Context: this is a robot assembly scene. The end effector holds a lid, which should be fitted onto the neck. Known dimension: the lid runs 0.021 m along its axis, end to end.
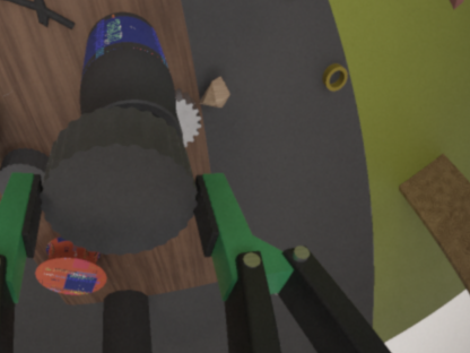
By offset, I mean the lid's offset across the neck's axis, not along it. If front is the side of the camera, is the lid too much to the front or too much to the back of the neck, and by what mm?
Too much to the front, 8.8 mm.
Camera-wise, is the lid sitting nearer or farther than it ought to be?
nearer
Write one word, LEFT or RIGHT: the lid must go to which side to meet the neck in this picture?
RIGHT
